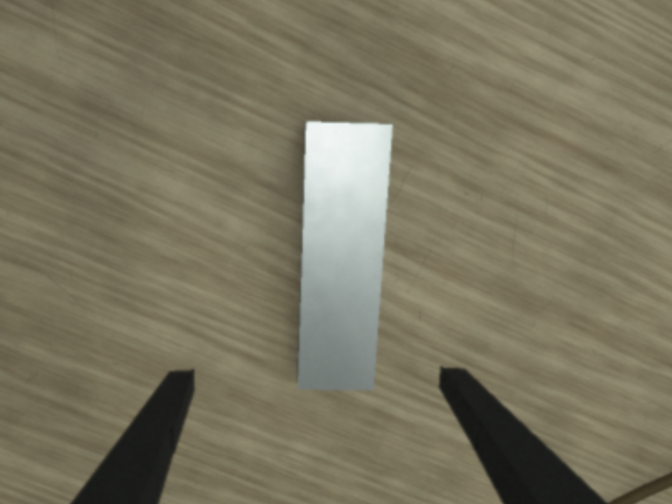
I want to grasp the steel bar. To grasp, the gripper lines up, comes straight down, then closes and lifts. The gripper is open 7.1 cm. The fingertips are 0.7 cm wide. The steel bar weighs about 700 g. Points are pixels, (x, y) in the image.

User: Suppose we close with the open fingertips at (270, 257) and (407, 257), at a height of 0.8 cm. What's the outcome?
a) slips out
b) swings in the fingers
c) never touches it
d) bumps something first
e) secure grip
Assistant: e
